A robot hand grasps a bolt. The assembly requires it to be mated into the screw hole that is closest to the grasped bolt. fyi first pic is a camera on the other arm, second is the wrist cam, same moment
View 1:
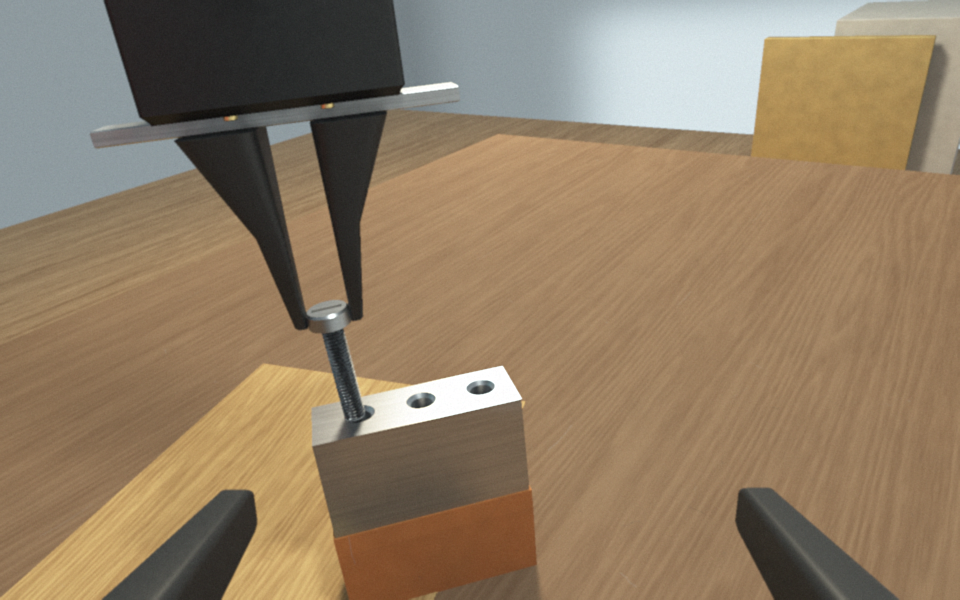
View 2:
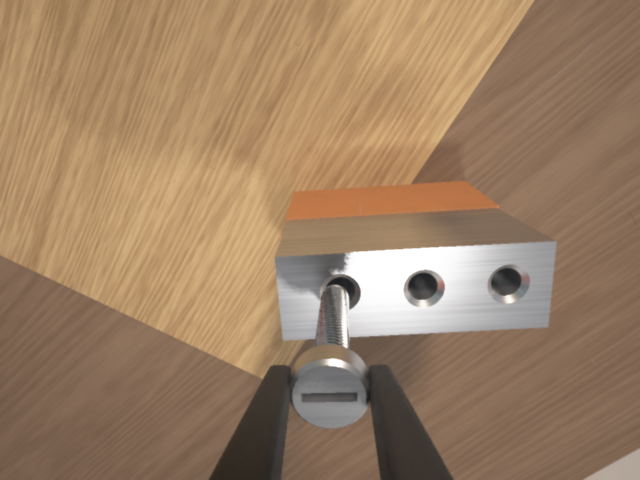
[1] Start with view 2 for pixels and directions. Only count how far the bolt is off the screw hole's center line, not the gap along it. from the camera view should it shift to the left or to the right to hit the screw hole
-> to the right

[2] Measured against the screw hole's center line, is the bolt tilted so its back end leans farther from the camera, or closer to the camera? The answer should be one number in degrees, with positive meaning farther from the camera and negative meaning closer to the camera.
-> 0

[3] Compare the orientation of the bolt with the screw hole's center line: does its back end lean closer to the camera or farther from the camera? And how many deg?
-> 0 deg
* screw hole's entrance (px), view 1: (359,413)
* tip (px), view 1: (355,415)
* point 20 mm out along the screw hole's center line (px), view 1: (351,377)
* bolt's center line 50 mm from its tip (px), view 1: (329,320)
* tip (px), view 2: (334,297)
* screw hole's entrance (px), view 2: (340,293)
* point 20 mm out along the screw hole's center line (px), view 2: (342,319)
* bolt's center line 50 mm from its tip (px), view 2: (330,382)
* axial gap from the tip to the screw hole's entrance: 0 mm
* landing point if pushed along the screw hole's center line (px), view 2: (334,296)
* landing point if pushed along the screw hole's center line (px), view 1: (355,416)
